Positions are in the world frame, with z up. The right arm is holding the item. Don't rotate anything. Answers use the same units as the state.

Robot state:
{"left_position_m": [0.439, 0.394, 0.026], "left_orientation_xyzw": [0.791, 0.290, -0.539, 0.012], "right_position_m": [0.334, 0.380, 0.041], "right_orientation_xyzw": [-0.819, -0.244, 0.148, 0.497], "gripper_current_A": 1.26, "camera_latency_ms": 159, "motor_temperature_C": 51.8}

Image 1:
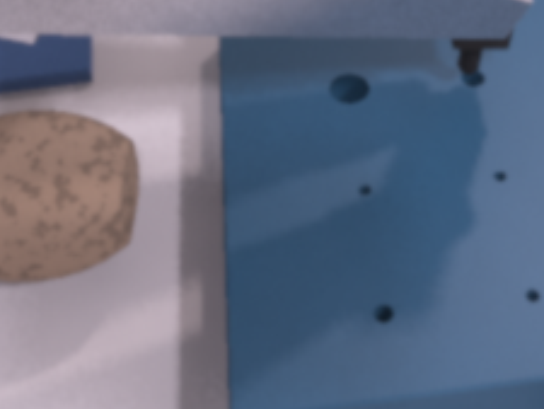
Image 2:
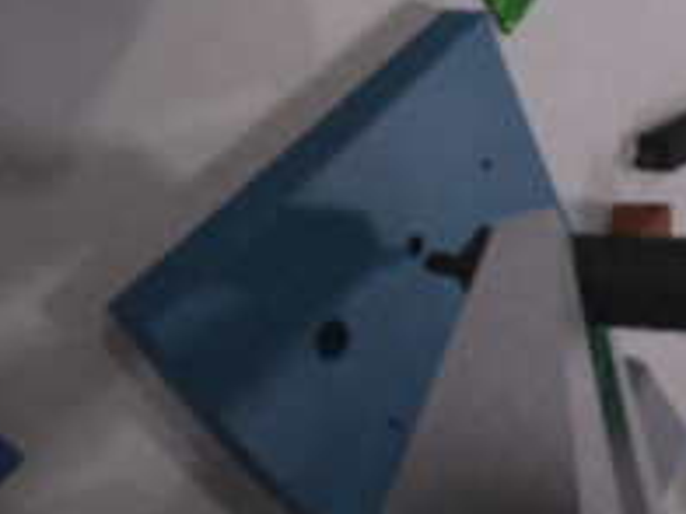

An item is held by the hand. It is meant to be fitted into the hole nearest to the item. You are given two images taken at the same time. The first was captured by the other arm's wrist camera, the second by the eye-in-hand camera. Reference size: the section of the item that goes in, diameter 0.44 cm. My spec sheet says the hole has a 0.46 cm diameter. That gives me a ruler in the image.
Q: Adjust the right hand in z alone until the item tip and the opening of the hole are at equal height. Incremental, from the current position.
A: [0.000, 0.000, -0.004]
